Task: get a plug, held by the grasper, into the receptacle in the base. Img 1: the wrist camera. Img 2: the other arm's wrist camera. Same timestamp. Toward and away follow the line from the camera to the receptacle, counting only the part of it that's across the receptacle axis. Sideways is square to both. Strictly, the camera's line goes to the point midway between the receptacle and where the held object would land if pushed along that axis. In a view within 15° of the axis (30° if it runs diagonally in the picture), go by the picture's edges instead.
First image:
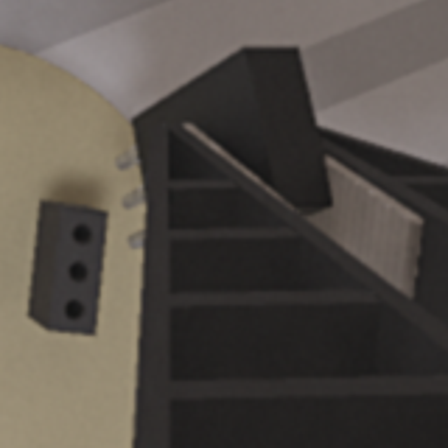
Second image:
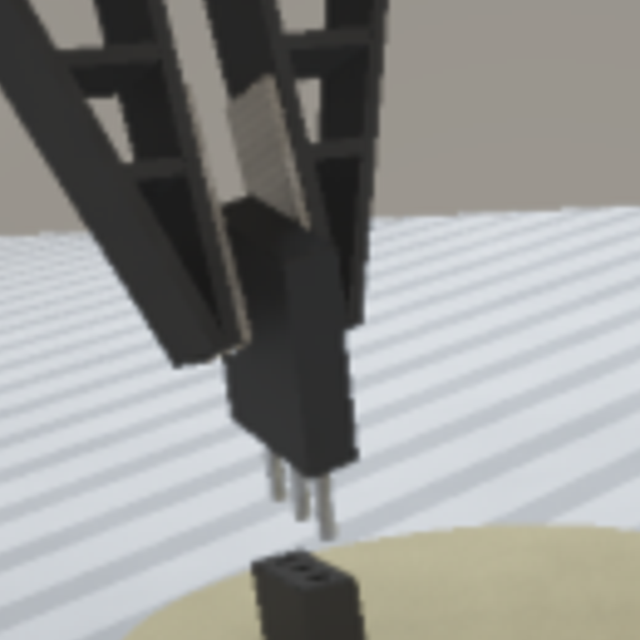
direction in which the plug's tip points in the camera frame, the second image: [0.04, 0.84, 0.54]
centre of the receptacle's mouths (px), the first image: [79, 271]
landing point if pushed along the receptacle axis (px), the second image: [315, 591]

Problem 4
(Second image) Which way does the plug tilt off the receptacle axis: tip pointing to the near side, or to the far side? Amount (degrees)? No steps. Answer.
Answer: 19.0° to the far side

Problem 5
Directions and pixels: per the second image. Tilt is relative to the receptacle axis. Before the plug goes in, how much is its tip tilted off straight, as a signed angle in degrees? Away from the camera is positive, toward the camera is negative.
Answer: +19.0°
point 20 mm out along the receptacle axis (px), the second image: [274, 396]
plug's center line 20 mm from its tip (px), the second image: [283, 354]

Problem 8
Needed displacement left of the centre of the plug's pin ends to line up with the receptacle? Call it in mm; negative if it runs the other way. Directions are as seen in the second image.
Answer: 1

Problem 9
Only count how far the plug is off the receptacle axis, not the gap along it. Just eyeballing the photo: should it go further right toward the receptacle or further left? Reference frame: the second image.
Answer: It should go further left.
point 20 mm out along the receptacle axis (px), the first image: [135, 299]

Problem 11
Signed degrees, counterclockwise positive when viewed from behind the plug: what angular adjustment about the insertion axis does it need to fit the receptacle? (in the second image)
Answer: -8.2

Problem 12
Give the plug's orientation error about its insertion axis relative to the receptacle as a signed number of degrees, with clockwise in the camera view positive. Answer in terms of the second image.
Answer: -8.2°
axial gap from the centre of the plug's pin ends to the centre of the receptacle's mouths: 9 mm
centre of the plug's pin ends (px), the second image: [303, 516]
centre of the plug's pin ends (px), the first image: [128, 201]

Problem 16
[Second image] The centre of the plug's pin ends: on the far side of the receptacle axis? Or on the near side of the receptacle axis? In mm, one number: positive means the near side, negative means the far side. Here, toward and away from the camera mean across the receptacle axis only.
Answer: 11

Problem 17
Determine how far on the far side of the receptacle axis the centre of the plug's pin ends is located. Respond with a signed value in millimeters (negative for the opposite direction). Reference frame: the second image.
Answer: -11
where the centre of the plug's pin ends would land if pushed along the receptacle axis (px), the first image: [104, 195]
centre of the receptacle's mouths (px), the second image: [301, 567]

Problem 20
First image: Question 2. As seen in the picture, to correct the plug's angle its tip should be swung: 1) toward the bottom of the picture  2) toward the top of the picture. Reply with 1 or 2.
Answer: 2

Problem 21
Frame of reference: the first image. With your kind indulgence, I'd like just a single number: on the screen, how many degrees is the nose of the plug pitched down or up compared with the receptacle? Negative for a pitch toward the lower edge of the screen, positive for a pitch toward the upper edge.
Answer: -19.0°
